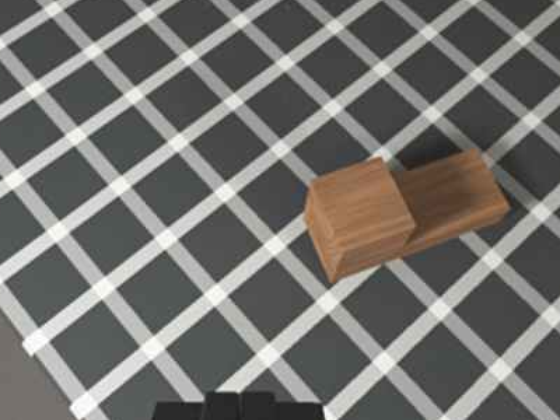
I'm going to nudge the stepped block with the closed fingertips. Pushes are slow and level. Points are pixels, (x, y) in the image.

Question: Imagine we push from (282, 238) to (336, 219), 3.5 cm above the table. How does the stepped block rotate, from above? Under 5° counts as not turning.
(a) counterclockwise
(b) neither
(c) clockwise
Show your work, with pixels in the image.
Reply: In the image, it goes mostly right.
The center of mass is at (386, 214). Projected to the push's height, it's at (394, 198).
The push's line passes through the center of mass.
Pushing right, through the center of mass, slides it with almost no turn.
Answer: b
